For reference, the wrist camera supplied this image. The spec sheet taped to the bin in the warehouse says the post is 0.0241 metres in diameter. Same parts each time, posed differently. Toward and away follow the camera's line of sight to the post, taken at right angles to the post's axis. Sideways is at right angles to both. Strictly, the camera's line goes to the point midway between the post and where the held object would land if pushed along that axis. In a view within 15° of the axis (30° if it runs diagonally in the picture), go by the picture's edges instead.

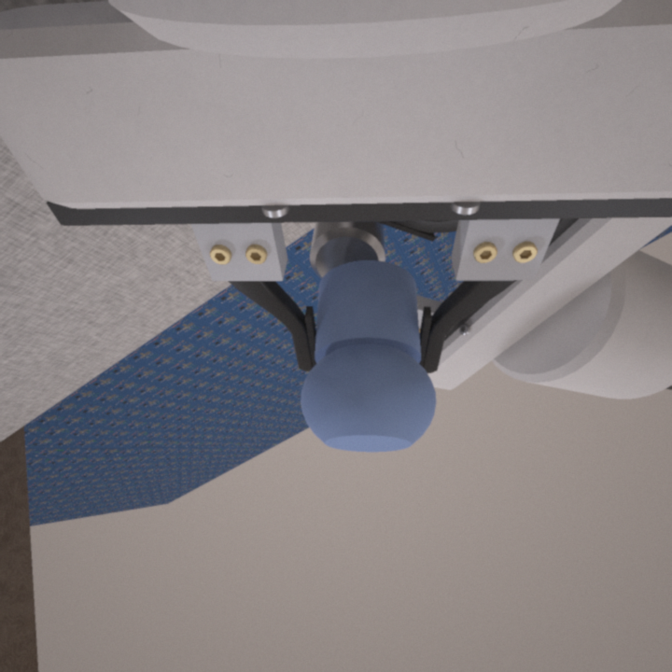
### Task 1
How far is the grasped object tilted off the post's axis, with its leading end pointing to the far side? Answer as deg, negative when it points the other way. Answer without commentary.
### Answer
-15
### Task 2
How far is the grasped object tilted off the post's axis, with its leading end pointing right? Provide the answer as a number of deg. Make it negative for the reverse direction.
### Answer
-1
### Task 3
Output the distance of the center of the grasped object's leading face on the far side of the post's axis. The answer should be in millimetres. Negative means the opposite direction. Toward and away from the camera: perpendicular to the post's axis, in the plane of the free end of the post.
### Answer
3.5
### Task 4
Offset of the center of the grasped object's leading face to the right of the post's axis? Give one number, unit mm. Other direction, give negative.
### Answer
6.5
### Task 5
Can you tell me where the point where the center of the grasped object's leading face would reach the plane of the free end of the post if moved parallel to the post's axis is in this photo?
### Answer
(367, 272)

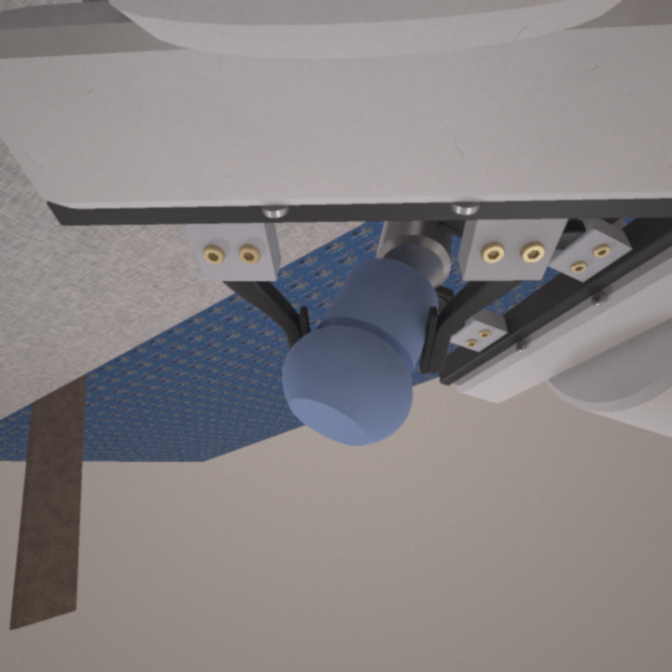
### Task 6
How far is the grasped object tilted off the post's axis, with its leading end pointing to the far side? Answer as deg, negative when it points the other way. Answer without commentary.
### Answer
-5
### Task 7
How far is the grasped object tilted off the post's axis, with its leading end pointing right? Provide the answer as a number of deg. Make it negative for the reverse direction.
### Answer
12
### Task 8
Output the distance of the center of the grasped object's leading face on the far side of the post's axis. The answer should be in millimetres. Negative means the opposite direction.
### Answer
4.0
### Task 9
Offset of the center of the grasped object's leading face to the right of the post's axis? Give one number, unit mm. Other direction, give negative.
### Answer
-4.5
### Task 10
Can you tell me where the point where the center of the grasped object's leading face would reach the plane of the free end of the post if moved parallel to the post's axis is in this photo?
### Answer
(395, 277)

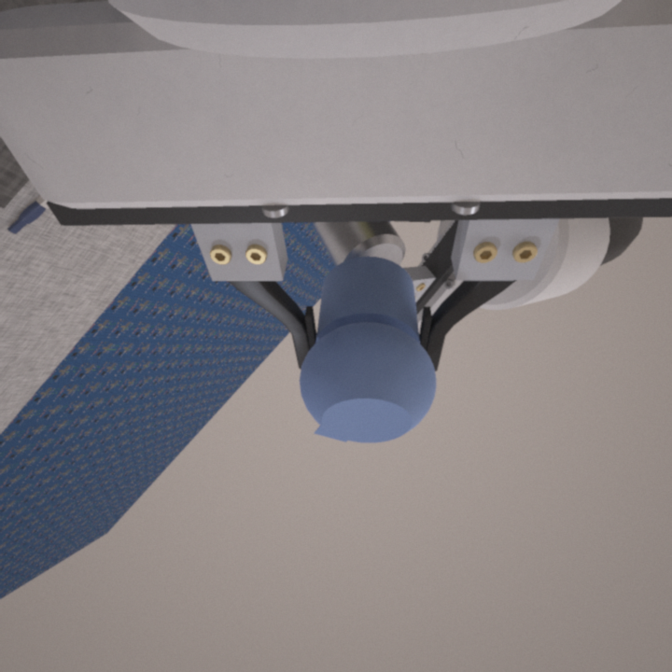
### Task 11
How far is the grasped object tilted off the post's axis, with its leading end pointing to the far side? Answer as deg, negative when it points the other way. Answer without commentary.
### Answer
18
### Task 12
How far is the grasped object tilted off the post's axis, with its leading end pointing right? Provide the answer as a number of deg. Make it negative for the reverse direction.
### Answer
19
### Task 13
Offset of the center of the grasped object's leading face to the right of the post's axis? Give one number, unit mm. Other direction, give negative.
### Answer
-6.5
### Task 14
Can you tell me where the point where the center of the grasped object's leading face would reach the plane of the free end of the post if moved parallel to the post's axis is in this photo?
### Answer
(357, 275)
